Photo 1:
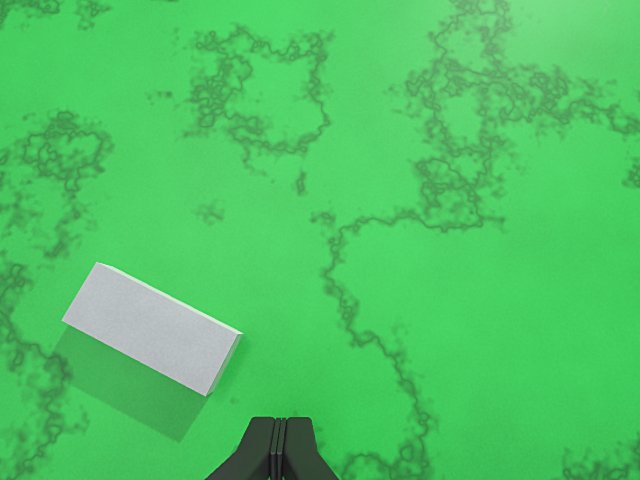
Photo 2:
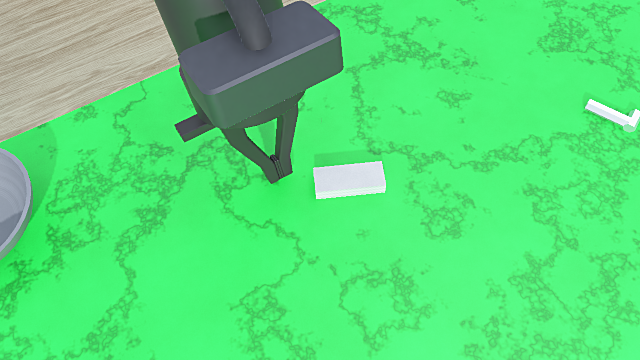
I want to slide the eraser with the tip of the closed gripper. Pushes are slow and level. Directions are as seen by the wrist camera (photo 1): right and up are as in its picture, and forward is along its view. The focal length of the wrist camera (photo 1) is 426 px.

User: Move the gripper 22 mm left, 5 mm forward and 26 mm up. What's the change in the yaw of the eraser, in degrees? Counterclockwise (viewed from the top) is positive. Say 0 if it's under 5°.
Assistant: 7

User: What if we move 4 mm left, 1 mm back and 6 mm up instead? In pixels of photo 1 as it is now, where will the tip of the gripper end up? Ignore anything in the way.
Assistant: (269, 412)
